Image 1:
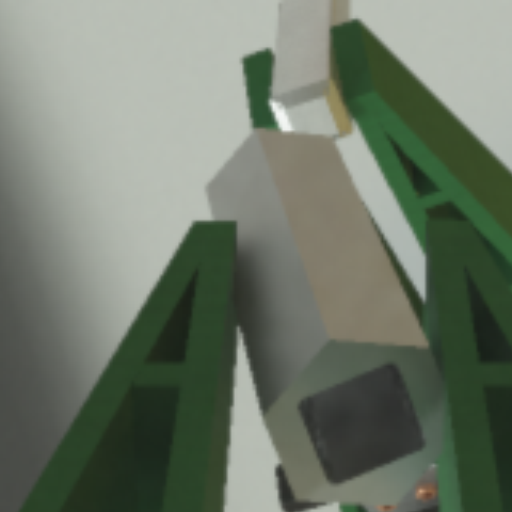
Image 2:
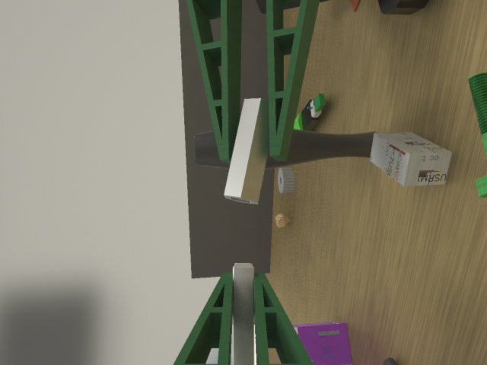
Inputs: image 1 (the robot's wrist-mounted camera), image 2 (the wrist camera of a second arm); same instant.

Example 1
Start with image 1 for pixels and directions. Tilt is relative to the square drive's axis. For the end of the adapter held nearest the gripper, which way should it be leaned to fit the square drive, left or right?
left
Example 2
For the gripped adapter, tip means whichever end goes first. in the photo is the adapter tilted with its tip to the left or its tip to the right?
left
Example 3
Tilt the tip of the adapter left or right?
Right
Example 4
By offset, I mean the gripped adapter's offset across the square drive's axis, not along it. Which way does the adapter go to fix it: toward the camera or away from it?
Away from the camera, 5.0 mm.
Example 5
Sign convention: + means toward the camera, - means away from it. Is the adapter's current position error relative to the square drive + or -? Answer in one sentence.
The error is +.
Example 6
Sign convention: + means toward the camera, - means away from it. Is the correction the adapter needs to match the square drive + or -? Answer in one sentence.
The correction is -.
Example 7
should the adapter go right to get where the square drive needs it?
yes
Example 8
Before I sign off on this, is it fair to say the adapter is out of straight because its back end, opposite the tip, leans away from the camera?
No
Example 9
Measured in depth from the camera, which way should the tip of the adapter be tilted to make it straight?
Toward the camera
